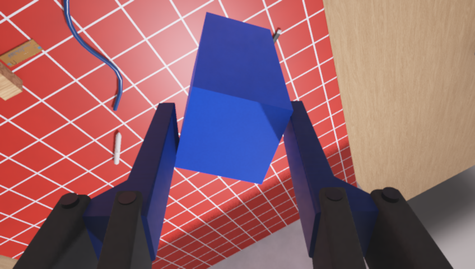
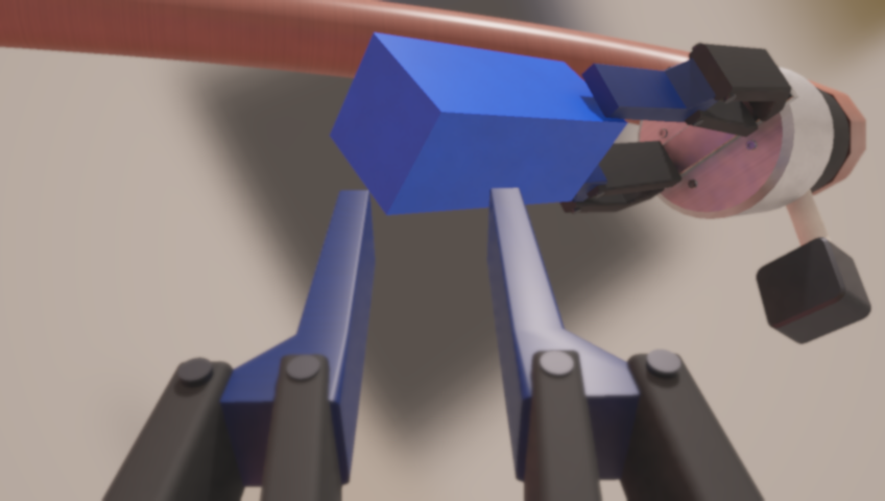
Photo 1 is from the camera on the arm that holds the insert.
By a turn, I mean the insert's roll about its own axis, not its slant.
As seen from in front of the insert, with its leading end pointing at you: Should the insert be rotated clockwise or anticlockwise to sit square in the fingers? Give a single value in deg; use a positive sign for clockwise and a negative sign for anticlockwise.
16
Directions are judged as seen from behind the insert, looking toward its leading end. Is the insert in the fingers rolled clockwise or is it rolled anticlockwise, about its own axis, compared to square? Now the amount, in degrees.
16 deg clockwise
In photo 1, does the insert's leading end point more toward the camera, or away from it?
away
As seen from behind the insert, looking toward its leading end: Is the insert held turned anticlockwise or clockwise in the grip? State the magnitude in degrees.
16 deg clockwise
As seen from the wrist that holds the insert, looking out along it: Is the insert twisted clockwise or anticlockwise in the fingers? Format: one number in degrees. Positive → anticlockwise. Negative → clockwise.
-16
